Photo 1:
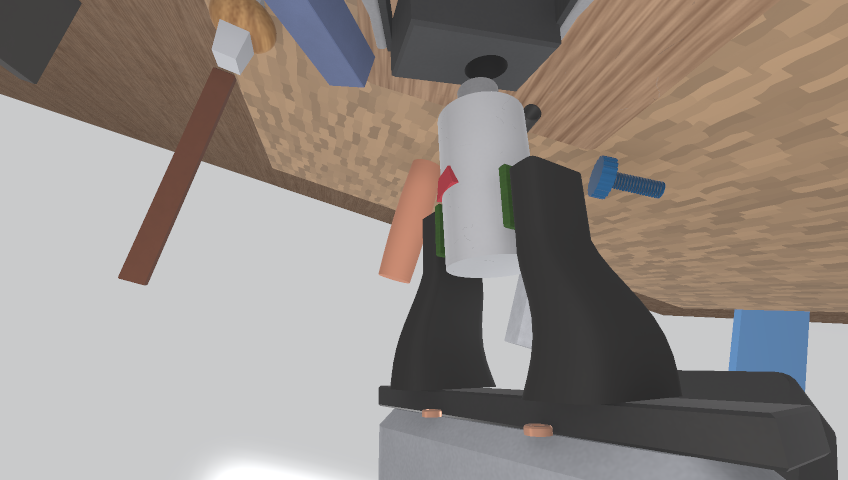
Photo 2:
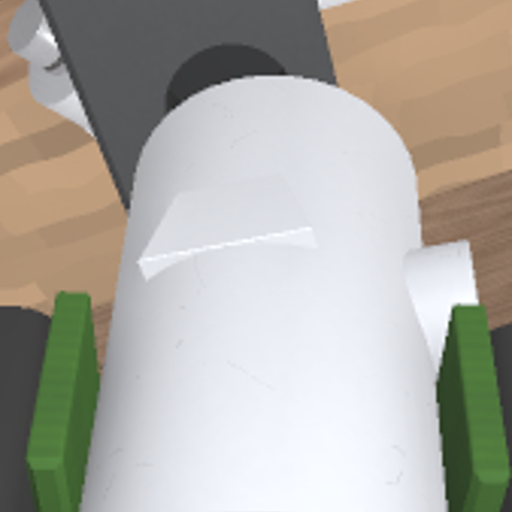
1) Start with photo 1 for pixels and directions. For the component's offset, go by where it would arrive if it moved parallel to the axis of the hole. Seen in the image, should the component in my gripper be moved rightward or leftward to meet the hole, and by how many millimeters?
Rightward, 2.9 mm

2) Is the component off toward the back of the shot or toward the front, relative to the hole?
Toward the back

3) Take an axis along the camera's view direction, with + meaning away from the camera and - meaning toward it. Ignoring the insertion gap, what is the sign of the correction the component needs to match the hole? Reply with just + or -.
-

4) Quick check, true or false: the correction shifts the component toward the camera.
True

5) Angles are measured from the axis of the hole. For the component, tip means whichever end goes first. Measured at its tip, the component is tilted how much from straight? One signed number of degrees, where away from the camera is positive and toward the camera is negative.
+9°

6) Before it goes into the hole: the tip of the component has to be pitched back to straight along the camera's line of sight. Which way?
Toward the lens

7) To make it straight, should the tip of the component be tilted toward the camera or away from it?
The tip should be tilted 9° toward the camera.
